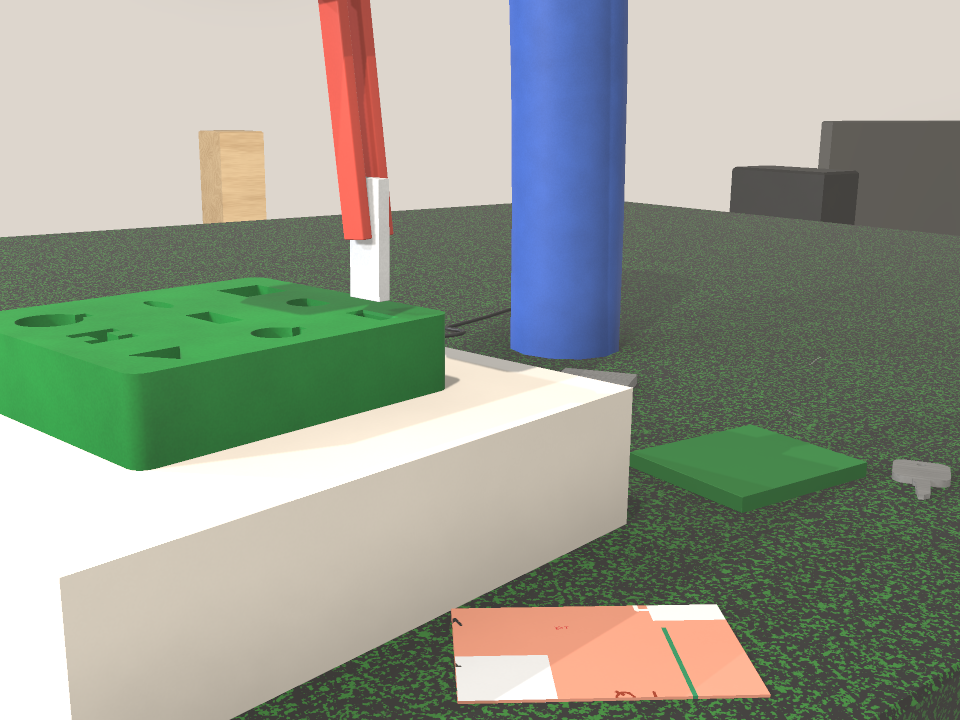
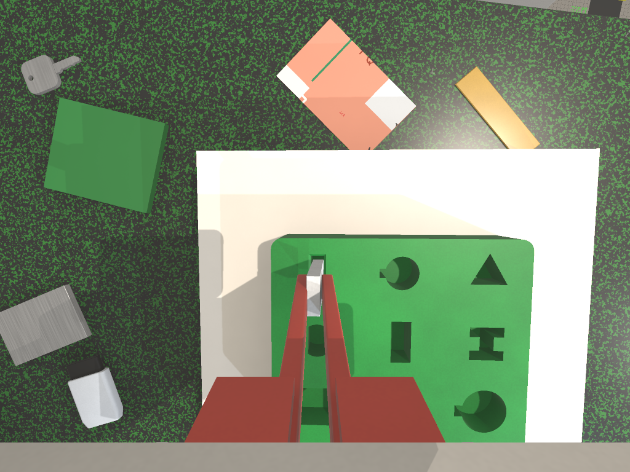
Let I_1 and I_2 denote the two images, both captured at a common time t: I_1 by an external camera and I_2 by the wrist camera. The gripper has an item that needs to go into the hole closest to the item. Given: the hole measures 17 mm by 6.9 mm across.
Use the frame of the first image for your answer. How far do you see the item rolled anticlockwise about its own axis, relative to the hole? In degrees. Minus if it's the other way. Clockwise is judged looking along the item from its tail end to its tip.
0
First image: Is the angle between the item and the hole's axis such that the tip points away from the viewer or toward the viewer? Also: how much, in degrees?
0 deg
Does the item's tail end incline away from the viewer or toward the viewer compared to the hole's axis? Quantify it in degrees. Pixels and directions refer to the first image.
0 deg
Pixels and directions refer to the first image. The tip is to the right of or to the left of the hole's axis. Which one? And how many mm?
0.6 mm left
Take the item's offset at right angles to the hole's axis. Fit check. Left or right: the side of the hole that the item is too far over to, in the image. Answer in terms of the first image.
Left
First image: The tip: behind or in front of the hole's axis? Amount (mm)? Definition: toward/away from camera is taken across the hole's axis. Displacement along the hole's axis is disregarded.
0.5 mm in front
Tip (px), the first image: (369, 298)
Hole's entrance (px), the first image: (371, 314)
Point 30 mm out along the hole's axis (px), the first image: (370, 231)
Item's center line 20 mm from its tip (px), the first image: (369, 242)
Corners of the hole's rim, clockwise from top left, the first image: (348, 313), (363, 310), (395, 316), (381, 319)
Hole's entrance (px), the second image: (317, 272)
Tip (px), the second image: (318, 274)
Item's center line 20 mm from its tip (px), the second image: (316, 283)
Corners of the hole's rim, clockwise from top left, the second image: (310, 255), (324, 255), (324, 289), (310, 289)
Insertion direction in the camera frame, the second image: [0.05, -0.08, 1.00]
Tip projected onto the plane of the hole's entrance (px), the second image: (318, 272)
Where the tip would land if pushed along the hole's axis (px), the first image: (370, 315)
